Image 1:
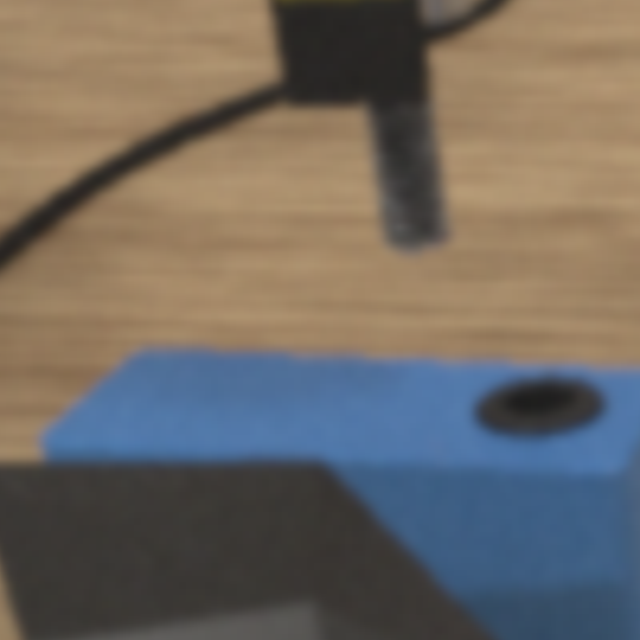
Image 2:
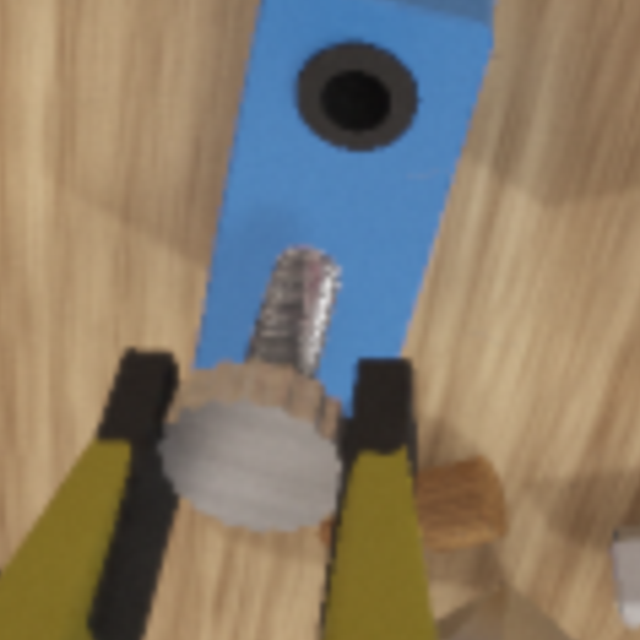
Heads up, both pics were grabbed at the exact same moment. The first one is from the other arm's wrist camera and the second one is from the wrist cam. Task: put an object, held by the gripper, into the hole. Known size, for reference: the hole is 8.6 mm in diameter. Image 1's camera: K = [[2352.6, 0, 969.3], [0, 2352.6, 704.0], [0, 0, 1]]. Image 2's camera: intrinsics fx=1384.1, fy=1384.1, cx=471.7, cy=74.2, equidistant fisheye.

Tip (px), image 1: [418, 242]
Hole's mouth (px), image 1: [539, 400]
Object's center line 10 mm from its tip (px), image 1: [405, 154]
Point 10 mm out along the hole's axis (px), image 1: [529, 319]
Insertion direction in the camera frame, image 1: [0.02, 0.85, 0.52]
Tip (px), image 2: [307, 271]
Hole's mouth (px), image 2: [355, 101]
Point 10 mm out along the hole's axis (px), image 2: [346, 147]
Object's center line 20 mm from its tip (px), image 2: [273, 391]
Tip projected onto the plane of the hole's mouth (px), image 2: [327, 181]
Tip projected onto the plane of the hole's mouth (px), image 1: [440, 391]
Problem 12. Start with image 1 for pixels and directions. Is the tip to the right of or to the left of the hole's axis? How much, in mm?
11.1 mm left
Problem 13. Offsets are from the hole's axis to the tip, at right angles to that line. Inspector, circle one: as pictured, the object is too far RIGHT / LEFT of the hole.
Left
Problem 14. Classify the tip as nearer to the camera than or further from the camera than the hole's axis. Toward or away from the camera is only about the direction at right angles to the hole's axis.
Further
